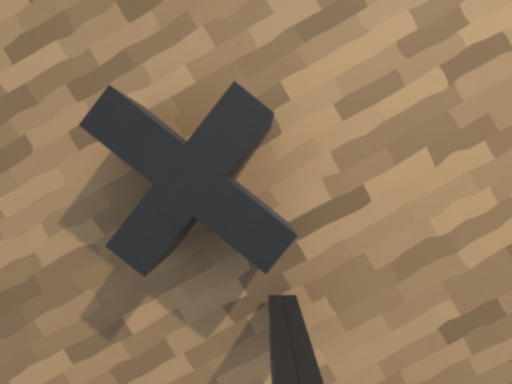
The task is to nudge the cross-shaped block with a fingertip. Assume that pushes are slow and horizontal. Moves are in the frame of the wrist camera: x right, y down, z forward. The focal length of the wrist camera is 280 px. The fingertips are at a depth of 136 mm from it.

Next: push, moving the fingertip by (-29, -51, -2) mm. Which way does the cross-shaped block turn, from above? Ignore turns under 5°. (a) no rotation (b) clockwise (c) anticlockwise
c

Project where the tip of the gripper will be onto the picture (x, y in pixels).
(221, 210)
